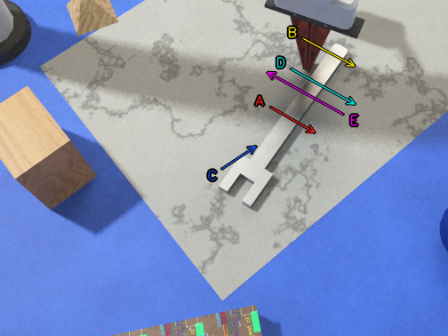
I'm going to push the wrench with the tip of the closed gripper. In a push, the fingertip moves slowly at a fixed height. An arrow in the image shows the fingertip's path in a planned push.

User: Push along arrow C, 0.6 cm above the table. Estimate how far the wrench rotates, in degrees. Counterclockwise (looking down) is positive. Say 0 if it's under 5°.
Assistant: 0
